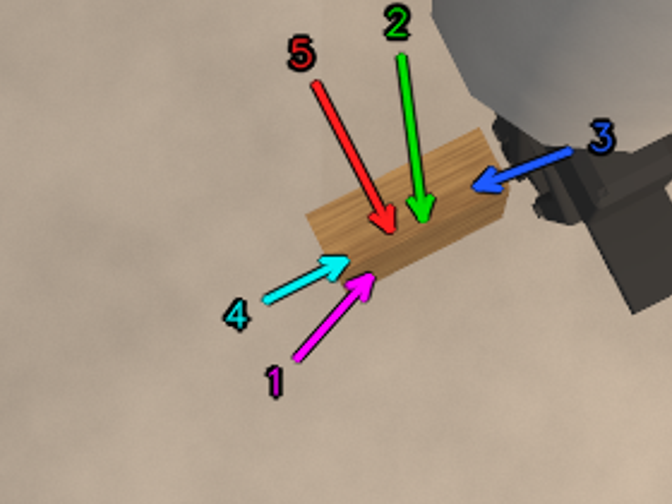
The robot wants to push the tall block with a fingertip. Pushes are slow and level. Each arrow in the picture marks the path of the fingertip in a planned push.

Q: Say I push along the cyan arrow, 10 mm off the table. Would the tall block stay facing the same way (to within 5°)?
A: Yes.
